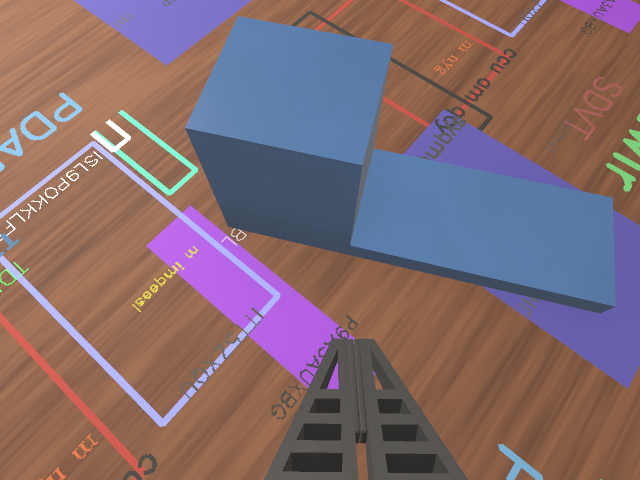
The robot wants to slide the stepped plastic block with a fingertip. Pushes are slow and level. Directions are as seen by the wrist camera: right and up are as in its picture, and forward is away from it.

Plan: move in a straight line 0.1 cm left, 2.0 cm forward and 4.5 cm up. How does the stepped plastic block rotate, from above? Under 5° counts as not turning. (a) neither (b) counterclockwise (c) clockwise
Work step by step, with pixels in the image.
The push goes from (352, 344) to (345, 205).
In the image, it goes mostly up.
The center of mass is at (343, 167).
The push's line passes through the center of mass.
Pushing up, through the center of mass, slides it with almost no turn.
Answer: a
